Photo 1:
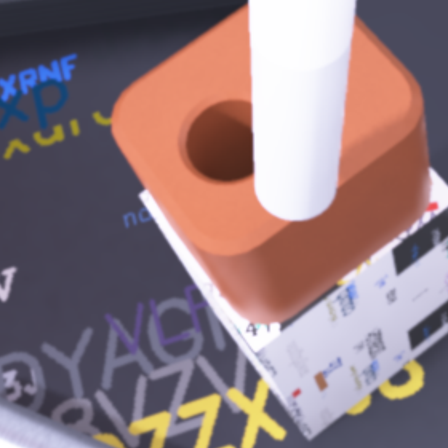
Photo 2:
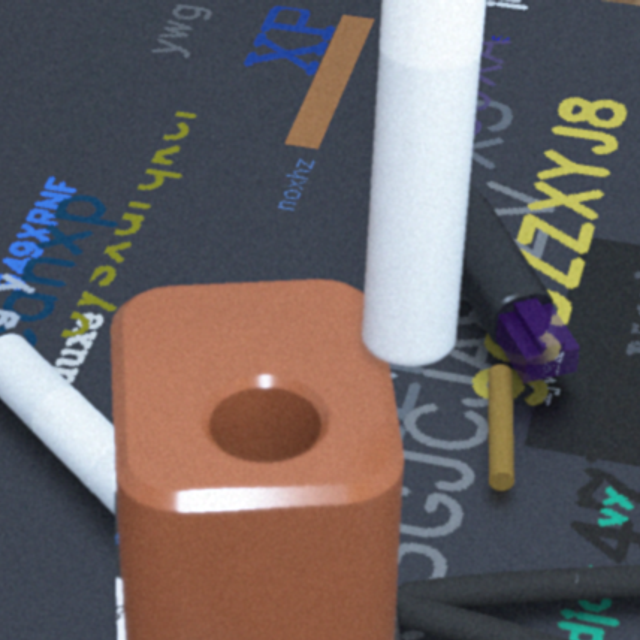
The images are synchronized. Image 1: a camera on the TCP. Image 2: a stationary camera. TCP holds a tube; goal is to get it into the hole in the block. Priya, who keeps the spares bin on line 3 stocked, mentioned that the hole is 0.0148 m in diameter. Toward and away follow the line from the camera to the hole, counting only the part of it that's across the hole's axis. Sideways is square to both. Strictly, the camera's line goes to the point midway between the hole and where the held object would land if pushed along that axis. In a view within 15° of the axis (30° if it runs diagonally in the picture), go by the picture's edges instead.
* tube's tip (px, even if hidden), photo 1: (295, 186)
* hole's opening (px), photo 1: (229, 136)
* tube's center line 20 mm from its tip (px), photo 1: (298, 117)
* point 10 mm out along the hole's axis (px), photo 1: (217, 108)
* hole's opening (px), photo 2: (265, 418)
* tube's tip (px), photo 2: (408, 343)
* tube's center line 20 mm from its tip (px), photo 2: (418, 205)
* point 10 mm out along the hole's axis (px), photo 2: (265, 360)
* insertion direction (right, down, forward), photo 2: [0.04, 0.74, 0.68]
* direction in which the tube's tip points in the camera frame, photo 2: [0.00, 0.84, 0.55]
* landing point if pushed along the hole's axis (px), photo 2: (404, 403)
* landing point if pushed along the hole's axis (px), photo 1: (305, 213)
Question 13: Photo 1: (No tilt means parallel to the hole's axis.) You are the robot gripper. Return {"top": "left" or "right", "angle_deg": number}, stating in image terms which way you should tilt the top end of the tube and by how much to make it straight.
{"top": "left", "angle_deg": 10}
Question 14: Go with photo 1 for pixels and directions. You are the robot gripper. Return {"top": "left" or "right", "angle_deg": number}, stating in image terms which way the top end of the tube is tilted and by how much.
{"top": "right", "angle_deg": 10}
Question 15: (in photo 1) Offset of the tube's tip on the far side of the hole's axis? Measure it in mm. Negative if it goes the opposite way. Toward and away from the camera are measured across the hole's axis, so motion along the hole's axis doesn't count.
-17.3
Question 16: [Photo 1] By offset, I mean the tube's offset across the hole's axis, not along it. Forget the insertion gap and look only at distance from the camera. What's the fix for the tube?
Move it away from the camera.
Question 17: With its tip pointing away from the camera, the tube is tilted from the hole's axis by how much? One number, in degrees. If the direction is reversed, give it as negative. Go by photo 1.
0
